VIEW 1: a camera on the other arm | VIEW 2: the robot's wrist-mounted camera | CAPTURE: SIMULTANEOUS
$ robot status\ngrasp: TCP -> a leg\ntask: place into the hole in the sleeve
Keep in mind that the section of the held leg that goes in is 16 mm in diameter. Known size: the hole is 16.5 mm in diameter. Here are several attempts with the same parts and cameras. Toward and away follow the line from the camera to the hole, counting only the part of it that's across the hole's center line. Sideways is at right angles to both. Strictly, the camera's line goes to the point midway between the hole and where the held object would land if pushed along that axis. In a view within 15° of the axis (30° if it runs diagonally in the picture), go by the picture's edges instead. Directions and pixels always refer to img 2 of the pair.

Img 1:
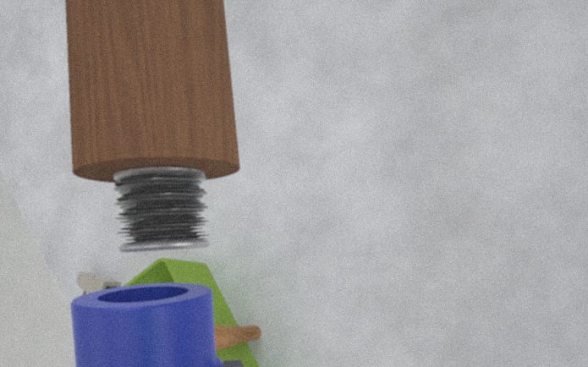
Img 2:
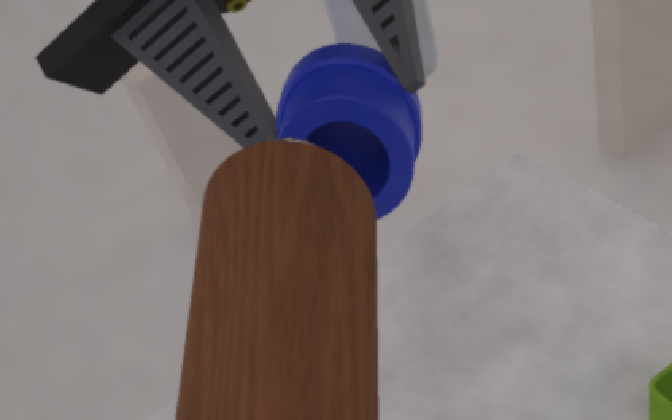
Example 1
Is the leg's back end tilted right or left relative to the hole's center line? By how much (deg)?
right, 5°
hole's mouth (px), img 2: [345, 164]

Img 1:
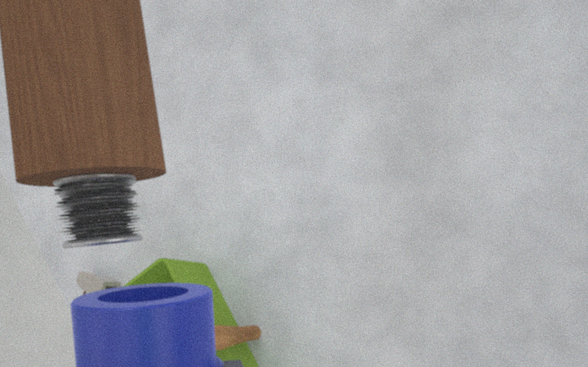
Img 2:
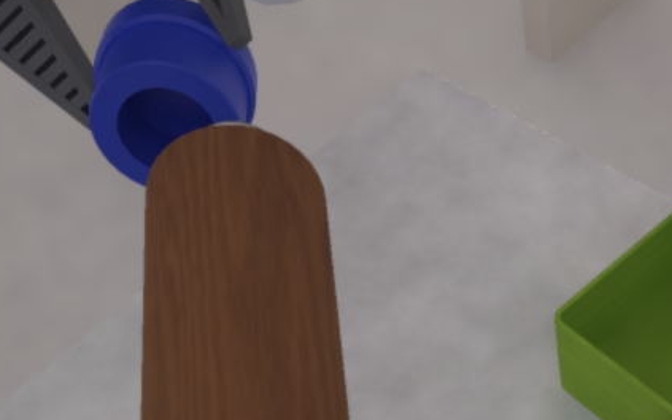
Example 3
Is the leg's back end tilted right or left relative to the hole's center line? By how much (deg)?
right, 4°
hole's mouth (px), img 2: [167, 132]

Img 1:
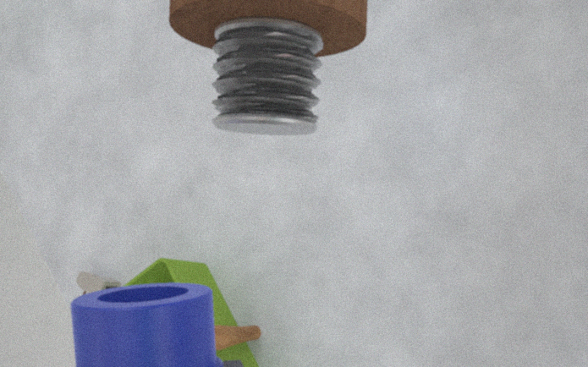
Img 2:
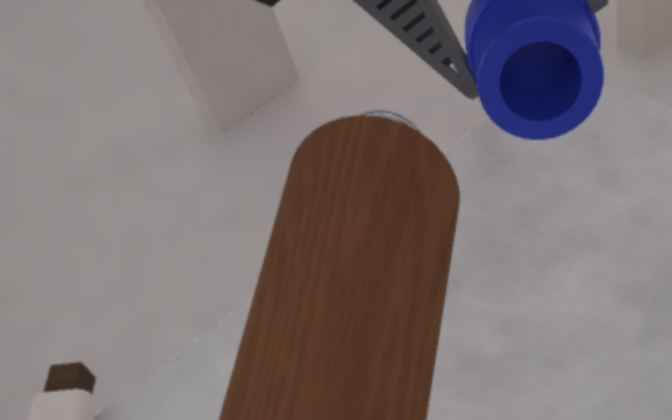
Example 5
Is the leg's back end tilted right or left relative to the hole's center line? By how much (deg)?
left, 6°
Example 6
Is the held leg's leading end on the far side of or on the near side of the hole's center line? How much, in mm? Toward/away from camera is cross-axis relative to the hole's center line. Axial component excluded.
near side, 3.1 mm
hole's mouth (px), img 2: [540, 82]

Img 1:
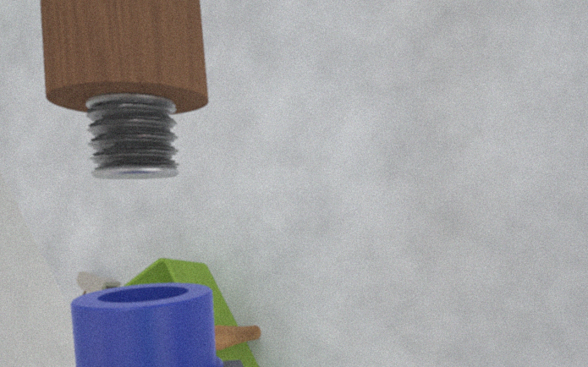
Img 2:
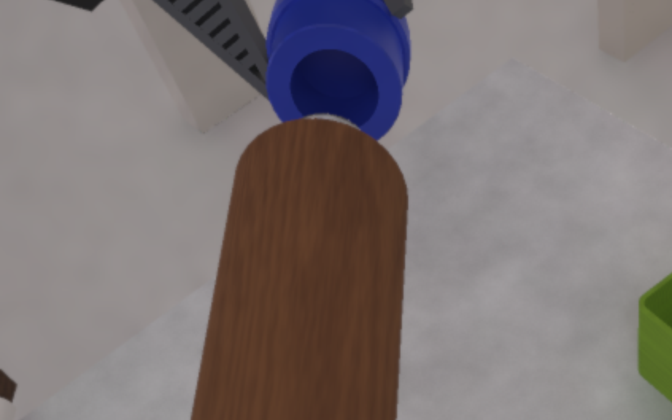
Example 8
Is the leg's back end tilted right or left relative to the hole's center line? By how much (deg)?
0°
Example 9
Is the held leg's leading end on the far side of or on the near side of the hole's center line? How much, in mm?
far side, 0.2 mm
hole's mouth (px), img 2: [334, 91]

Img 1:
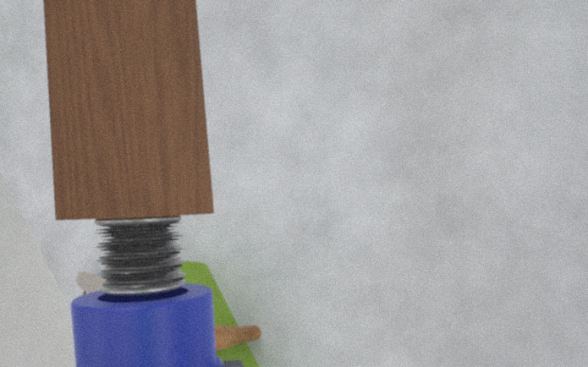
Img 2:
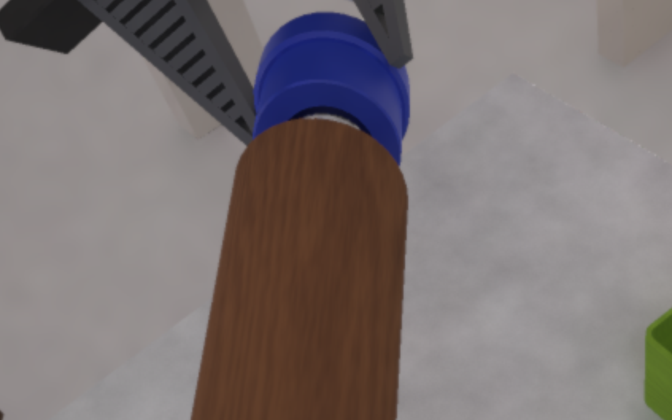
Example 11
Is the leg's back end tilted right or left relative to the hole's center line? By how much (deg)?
0°
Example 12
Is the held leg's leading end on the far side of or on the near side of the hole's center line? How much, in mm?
0.0 mm
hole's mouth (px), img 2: [328, 150]

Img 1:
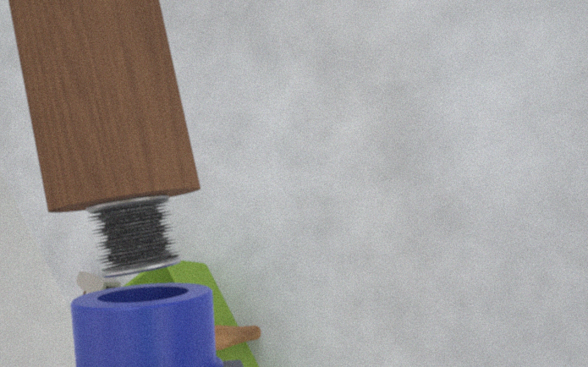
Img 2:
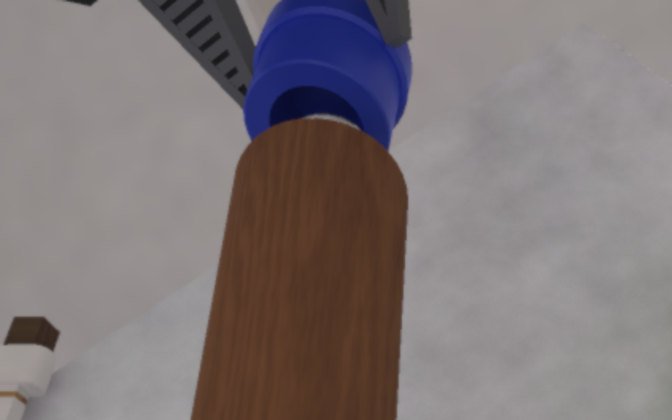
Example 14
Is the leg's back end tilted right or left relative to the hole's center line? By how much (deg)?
right, 5°
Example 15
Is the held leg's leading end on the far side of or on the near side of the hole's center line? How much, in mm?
far side, 0.9 mm
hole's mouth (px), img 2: [317, 129]
